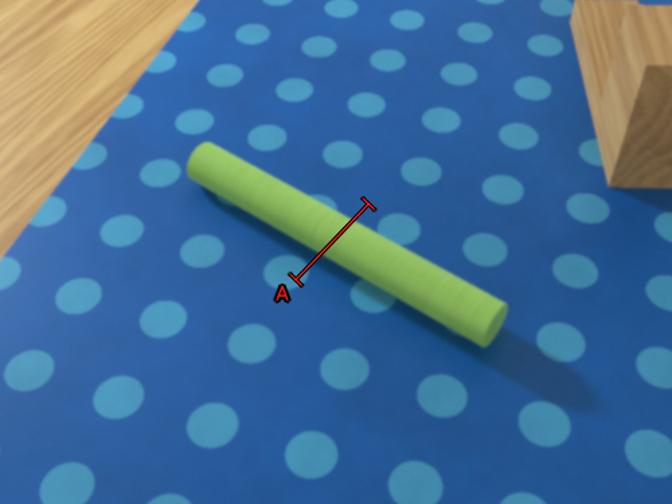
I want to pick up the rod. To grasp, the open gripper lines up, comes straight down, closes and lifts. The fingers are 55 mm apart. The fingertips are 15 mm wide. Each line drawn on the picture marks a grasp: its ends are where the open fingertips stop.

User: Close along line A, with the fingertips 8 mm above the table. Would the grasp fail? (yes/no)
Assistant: no
